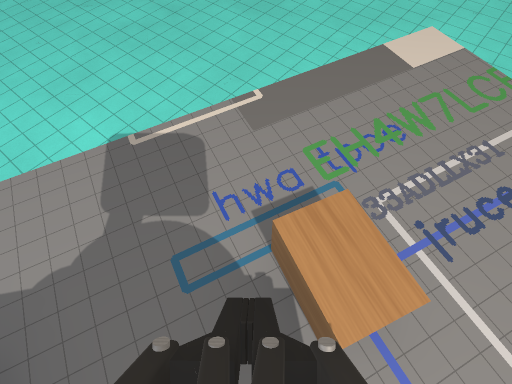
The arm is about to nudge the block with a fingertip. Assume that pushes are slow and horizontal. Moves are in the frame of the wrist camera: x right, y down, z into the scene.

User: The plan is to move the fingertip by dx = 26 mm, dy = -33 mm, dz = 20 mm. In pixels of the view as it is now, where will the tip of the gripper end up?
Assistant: (308, 225)

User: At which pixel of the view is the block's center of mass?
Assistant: (337, 270)

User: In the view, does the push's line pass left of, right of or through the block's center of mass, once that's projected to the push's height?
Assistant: Left of it

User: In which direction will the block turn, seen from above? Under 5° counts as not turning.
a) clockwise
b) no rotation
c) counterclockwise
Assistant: a

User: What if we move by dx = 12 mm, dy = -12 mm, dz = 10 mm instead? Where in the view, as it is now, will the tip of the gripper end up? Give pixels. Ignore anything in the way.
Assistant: (278, 277)

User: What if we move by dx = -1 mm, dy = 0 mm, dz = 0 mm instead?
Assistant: (246, 316)

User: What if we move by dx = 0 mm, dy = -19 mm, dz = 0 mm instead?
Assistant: (249, 265)

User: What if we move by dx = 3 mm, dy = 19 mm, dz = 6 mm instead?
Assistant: (255, 356)
